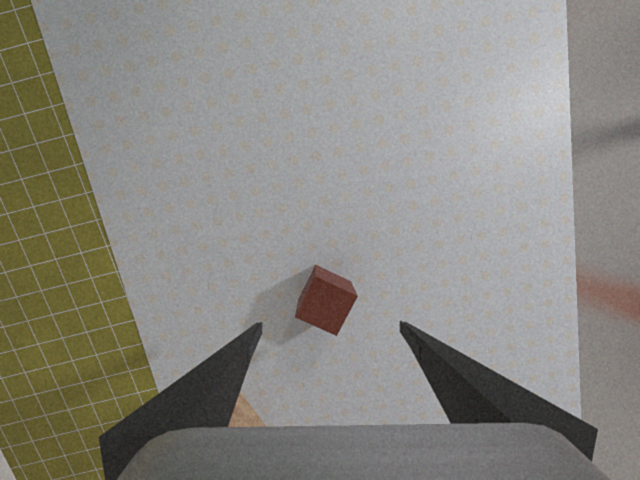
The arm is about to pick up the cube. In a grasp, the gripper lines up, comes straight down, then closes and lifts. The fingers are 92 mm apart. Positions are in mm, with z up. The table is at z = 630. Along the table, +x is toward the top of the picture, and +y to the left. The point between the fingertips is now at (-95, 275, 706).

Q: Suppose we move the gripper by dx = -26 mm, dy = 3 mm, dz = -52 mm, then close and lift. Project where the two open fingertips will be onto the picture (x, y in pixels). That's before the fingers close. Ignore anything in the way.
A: (273, 324) and (374, 323)

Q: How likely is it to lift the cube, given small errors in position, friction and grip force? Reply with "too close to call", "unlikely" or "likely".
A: unlikely
